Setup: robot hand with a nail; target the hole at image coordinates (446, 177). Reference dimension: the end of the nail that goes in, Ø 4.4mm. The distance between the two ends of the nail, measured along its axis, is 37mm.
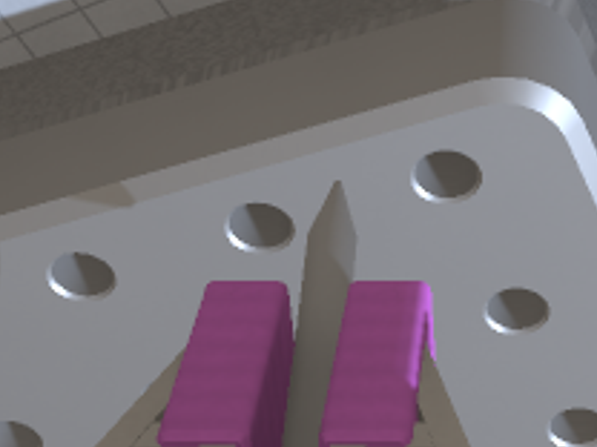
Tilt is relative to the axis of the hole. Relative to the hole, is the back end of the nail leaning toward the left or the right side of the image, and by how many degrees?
Toward the right side, 2 degrees

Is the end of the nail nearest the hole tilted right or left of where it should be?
left

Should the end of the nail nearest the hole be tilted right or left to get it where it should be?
right

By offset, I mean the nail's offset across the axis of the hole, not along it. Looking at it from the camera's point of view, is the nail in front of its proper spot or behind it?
front

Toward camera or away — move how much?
5.4 mm away from the camera.

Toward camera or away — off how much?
5.4 mm toward the camera.

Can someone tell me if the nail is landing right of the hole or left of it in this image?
It's landing left of it.

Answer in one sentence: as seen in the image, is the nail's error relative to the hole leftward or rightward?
Its error is leftward.

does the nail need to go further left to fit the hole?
no

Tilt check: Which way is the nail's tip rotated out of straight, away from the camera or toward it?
The tip is rotated 5° toward the camera.
